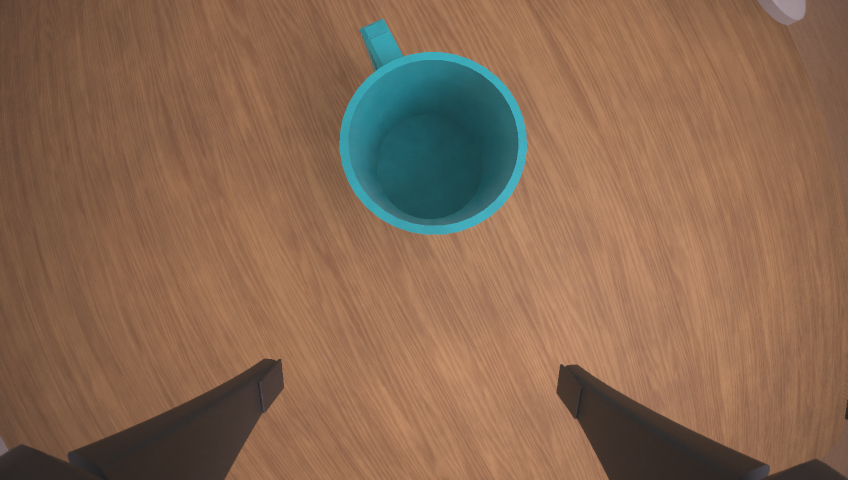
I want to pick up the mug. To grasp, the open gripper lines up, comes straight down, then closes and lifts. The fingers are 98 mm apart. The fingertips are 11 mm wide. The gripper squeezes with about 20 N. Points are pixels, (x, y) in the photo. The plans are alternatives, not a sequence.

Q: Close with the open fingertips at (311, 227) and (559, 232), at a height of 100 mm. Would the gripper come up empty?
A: Yes

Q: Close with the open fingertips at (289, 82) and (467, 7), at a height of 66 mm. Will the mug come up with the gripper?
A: Yes.

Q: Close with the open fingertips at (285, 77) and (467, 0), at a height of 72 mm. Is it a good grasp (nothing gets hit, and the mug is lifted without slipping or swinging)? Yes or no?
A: Yes

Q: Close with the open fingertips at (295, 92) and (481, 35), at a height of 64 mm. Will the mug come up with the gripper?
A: Yes

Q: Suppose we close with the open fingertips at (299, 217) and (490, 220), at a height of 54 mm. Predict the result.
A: It slips out as the fingers close.

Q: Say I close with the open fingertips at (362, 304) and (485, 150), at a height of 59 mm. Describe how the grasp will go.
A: A finger hits the mug on the way in.

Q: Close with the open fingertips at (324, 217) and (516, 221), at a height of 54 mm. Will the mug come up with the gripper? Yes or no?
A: No

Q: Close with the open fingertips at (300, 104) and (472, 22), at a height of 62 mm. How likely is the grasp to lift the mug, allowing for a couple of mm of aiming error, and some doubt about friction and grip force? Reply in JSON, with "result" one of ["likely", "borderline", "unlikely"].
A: {"result": "likely"}

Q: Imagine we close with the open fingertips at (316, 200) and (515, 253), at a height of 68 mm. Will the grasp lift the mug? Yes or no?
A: No

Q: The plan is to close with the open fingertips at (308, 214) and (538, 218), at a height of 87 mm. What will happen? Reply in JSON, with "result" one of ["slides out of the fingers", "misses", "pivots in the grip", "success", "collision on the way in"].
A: {"result": "slides out of the fingers"}

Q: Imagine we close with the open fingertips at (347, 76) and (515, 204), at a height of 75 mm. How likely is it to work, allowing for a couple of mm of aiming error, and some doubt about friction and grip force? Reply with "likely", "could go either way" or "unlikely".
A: likely
